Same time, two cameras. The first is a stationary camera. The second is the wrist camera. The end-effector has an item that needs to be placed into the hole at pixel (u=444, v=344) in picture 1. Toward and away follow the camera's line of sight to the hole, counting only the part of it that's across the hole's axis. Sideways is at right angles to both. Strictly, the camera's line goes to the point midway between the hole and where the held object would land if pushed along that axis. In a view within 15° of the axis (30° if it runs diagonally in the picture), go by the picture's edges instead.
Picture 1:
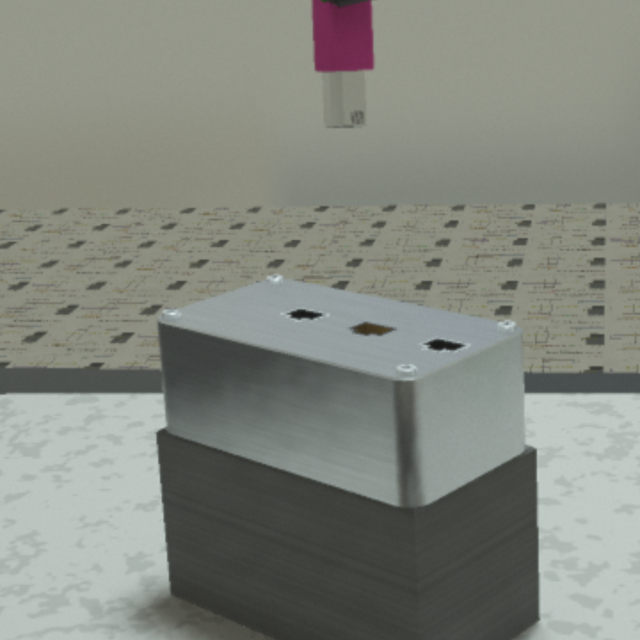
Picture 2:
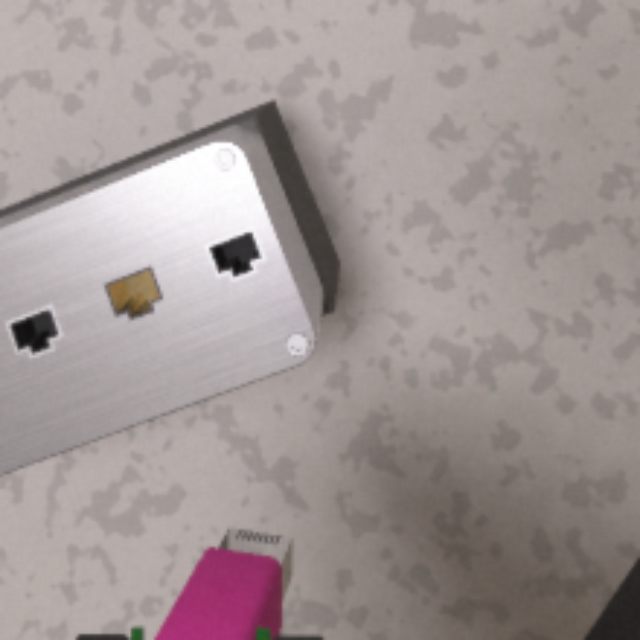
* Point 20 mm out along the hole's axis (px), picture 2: (224, 271)

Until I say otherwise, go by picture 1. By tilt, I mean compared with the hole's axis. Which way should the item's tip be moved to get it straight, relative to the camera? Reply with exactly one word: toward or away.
away

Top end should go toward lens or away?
toward
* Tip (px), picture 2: (260, 551)
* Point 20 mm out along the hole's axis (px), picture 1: (442, 281)
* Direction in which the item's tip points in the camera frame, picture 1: [0.04, 0.99, 0.14]
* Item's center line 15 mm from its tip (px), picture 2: (241, 592)

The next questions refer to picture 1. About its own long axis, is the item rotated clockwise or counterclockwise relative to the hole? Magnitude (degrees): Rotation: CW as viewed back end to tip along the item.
23° clockwise
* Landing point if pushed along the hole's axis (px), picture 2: (291, 400)
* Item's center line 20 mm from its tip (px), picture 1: (343, 52)
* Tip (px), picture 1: (346, 126)

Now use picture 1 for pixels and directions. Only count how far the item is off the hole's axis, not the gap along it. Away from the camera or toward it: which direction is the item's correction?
Away from the camera.

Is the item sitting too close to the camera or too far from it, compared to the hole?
Too close
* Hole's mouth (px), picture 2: (235, 252)
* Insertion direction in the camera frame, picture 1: [0.05, 0.97, 0.25]
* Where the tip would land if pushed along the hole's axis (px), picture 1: (359, 380)

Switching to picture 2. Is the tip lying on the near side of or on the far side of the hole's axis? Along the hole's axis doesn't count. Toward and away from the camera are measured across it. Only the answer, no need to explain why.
Far side

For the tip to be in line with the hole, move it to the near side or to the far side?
Near side
